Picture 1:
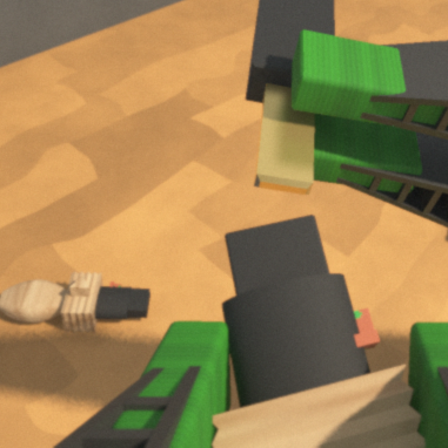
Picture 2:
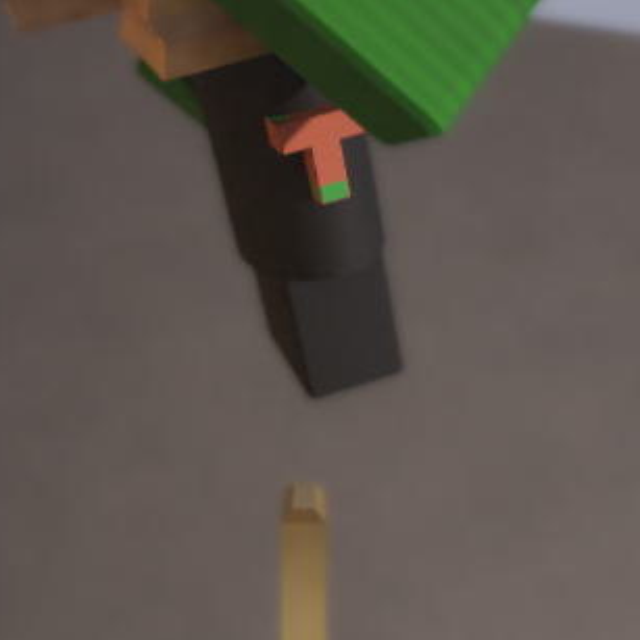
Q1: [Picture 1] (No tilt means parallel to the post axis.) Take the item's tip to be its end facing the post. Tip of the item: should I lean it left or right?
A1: Right.

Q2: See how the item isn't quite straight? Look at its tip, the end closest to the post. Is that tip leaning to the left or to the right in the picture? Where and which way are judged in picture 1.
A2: Left

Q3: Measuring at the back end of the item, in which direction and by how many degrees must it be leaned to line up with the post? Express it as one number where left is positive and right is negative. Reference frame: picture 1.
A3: +16.0°

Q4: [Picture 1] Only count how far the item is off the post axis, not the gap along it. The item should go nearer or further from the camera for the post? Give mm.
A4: Further, 3 mm.

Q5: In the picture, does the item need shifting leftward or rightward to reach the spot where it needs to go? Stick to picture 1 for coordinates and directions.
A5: It needs shifting rightward.

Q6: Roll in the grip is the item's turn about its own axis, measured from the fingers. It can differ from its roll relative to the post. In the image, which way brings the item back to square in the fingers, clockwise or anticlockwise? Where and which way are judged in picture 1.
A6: anticlockwise

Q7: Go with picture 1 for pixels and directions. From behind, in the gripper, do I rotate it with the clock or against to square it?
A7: against

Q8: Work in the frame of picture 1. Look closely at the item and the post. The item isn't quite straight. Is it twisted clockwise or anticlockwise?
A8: anticlockwise

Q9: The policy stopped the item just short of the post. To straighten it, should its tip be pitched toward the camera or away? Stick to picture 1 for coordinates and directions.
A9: Its tip should be pitched away from the camera.

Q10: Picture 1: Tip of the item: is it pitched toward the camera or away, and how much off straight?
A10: Toward, 14.8°

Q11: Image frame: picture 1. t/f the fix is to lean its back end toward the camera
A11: true
